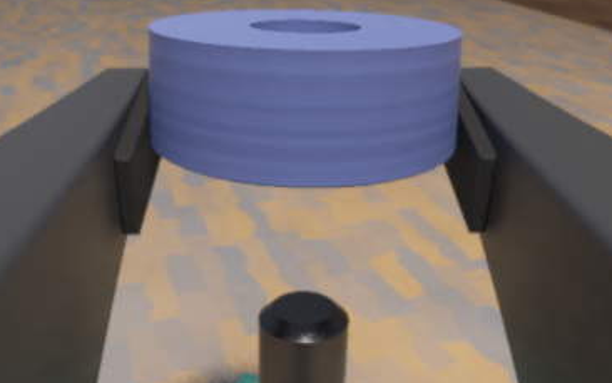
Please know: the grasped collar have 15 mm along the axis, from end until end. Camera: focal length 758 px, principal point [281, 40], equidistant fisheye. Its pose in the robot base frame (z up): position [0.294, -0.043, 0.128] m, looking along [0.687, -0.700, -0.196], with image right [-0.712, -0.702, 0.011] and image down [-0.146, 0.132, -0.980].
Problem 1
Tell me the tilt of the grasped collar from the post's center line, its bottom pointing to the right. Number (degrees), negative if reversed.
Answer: 0
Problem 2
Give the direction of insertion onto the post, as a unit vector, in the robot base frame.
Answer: [0.00, 0.00, -1.00]
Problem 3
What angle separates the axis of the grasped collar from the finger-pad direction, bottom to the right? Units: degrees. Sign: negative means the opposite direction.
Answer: -1
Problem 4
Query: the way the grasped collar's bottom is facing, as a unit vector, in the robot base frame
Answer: [-0.03, 0.04, -1.00]
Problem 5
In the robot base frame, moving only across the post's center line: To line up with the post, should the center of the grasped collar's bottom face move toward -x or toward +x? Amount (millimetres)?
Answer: -x, 0.4 mm
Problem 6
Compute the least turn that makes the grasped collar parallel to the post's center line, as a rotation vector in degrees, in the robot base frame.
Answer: [-3, -2, 0]
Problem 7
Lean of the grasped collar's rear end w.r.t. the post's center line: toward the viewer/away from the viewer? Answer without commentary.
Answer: Away
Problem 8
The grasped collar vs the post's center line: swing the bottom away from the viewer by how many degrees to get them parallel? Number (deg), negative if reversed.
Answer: 3
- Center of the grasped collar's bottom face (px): [302, 139]
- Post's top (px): [303, 306]
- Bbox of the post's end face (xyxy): [271, 290, 335, 323]
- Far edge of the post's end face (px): [304, 290]
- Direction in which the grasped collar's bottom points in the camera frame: [-0.02, 0.99, 0.14]
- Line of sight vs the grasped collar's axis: 74 deg
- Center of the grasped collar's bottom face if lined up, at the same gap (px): [308, 138]
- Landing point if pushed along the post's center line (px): [298, 307]
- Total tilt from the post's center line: 3 deg
